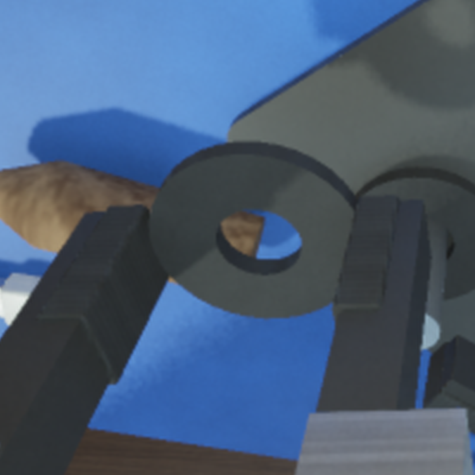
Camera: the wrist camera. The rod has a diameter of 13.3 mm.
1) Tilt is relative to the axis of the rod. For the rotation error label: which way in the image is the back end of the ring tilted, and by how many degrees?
Right, 3°
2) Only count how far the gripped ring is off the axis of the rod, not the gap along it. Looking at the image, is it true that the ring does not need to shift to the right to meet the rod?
No
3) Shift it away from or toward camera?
Away
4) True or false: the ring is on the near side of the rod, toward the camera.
True
